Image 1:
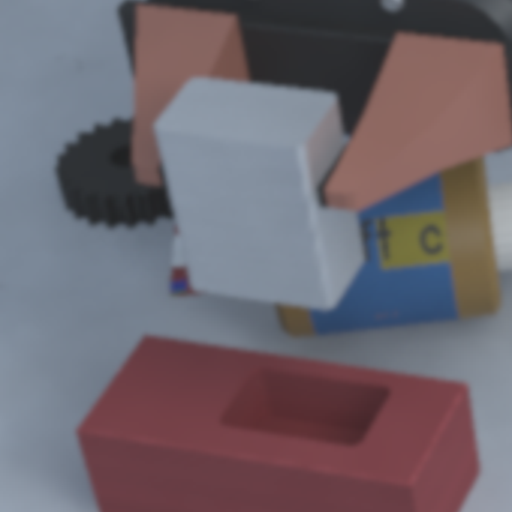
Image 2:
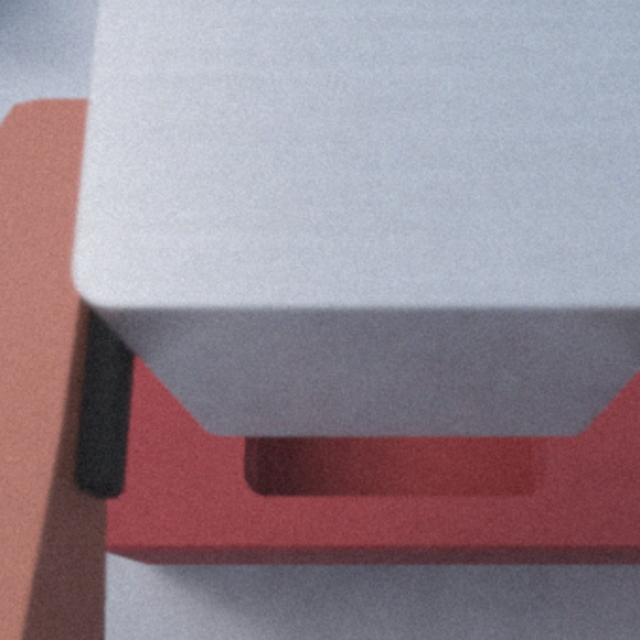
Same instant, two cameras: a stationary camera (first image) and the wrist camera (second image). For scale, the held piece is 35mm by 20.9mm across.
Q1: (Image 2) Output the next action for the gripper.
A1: It's lined up and straight, so push it straight in.
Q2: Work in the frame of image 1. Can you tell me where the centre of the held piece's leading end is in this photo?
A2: (278, 272)
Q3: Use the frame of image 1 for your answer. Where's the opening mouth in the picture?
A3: (305, 406)
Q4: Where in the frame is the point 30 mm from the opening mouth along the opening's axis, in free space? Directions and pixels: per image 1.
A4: (284, 305)
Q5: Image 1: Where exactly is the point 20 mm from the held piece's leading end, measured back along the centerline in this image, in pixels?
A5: (263, 199)
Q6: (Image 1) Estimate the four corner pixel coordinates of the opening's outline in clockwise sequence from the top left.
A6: (253, 366), (394, 387), (358, 447), (215, 424)
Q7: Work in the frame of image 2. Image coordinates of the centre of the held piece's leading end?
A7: (395, 320)
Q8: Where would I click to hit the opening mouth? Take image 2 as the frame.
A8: (396, 402)
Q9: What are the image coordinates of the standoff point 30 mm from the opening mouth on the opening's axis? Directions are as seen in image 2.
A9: (396, 345)
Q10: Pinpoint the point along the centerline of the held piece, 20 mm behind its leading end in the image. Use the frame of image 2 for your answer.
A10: (395, 252)
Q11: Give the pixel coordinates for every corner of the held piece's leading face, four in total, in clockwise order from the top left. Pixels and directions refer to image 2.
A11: (208, 212), (581, 212), (595, 436), (195, 436)
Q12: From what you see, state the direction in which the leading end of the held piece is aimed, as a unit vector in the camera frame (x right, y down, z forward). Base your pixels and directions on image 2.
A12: [0.00, 0.35, 0.94]
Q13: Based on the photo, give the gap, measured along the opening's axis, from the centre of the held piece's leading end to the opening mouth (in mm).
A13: 39
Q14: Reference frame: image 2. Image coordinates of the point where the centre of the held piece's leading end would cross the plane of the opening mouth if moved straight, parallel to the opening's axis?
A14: (395, 402)
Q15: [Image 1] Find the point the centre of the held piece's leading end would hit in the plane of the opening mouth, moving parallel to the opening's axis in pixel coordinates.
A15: (305, 406)
